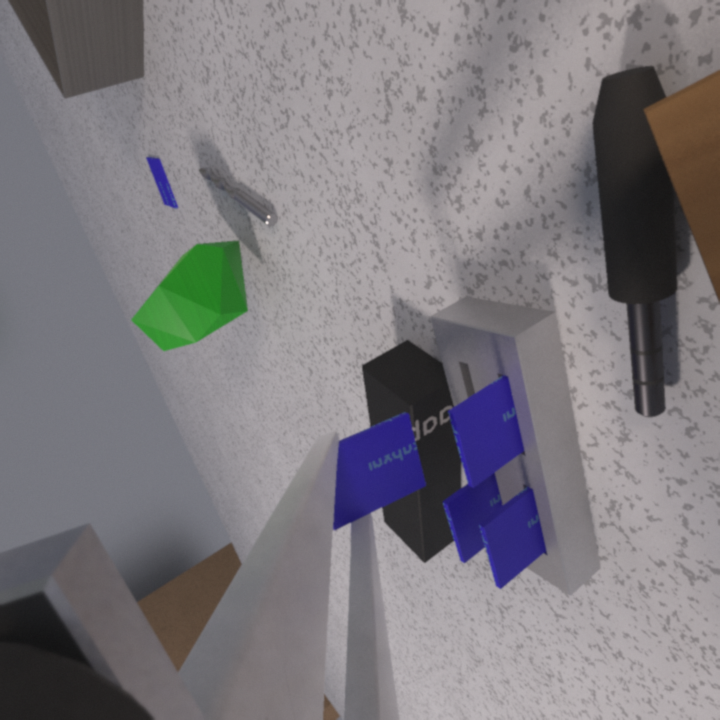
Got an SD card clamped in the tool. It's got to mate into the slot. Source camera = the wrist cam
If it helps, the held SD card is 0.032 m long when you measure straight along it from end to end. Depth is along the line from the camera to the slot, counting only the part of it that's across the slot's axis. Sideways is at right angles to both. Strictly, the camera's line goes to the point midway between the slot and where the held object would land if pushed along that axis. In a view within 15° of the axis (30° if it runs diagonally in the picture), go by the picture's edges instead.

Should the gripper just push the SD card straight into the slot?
Not yet. Tilt the SD card's rear end 8 degrees toward the bottom of the picture, pivoting on its leading end. Turn it 7 degrees clockwise, as seen from its rear end. Move the SD card 3 mm toward the top of the picture and 12 mm nearer to the camera. Then slide it straight in.
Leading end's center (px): (415, 449)
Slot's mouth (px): (472, 400)
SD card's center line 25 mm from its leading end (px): (343, 482)
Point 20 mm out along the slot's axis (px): (421, 433)
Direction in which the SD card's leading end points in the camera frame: [0.86, -0.32, 0.39]
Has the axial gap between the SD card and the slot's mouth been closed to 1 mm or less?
No
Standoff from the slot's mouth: 19 mm
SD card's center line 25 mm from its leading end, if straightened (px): (349, 493)
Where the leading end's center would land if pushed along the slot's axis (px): (461, 419)
